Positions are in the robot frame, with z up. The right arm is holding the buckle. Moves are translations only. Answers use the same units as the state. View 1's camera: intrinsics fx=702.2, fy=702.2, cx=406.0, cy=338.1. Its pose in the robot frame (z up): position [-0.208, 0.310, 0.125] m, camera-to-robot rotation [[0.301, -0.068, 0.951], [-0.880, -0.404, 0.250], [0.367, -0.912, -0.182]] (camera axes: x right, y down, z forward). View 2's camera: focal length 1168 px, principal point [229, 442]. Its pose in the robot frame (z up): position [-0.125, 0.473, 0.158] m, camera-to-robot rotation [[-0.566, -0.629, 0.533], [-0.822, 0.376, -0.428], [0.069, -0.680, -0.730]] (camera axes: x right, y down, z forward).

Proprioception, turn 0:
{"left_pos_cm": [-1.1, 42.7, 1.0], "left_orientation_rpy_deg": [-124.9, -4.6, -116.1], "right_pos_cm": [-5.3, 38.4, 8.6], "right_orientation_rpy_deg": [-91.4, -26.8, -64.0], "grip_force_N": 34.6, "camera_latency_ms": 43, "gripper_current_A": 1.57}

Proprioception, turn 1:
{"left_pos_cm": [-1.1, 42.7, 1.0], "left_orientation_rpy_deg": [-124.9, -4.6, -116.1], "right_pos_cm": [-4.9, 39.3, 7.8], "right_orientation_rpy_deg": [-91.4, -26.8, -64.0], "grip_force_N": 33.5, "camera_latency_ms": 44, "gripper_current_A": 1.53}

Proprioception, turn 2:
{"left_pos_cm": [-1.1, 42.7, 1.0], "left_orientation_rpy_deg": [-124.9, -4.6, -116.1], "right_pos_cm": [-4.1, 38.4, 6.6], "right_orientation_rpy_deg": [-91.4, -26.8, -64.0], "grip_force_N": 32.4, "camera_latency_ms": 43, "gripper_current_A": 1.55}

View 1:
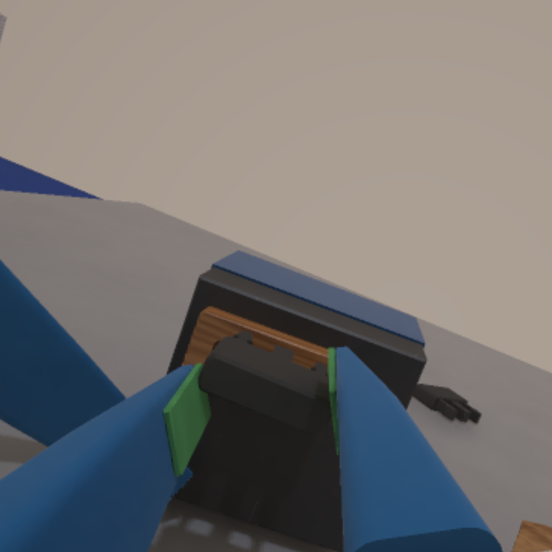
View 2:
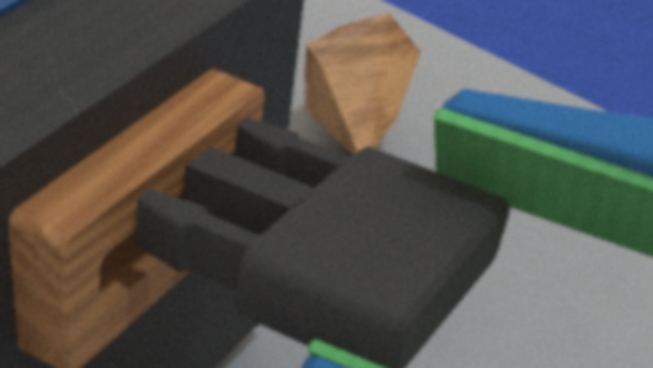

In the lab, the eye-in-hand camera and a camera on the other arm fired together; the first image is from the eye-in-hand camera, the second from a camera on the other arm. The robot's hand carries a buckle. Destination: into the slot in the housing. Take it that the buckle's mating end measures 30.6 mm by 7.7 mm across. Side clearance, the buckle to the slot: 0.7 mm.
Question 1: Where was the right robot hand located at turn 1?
[-4.9, 39.3, 7.8]
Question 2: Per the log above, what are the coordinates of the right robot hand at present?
[-4.1, 38.4, 6.6]
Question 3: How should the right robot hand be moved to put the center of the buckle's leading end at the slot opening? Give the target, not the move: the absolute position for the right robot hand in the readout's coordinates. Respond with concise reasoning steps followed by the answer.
Now at [-4.1, 38.4, 6.6]
Move by [-0.1, 0.4, -0.6]
x: -4.1 - 0.1 = -4.2
y: 38.4 + 0.4 = 38.8
z: 6.6 - 0.6 = 6.0
=> [-4.2, 38.8, 6.0]
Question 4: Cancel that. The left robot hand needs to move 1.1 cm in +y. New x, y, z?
[-1.1, 43.8, 1.0]
